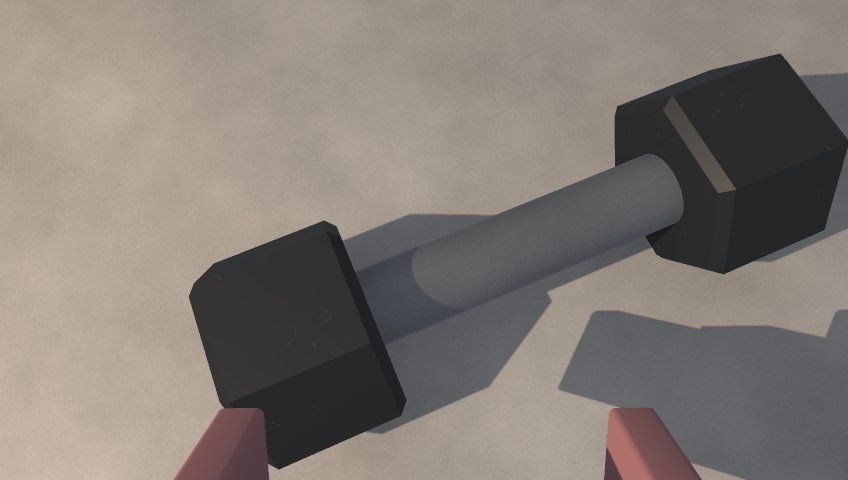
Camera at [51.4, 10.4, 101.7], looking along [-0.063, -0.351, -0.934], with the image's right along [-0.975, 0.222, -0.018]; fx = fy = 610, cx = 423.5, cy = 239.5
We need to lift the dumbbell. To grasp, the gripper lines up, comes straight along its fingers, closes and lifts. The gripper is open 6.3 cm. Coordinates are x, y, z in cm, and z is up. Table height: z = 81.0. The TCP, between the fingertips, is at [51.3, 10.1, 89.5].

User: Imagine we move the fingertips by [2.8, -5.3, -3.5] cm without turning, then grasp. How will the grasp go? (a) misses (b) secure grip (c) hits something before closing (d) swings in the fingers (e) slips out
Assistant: e

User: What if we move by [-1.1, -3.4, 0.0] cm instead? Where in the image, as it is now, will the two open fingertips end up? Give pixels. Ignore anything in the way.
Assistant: [302, 276] and [602, 274]

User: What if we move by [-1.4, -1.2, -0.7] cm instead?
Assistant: [336, 382] and [638, 381]

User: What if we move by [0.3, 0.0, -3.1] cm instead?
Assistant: [292, 462] and [558, 462]
